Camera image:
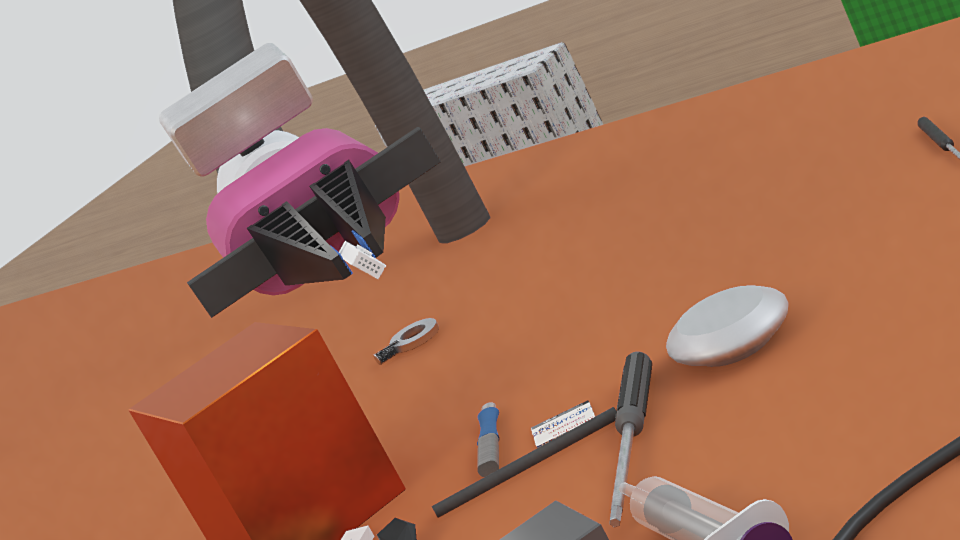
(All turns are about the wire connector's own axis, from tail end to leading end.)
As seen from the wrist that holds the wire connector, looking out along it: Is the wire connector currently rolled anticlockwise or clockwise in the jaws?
clockwise

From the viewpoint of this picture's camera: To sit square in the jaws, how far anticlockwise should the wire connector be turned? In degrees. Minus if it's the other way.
-27.1
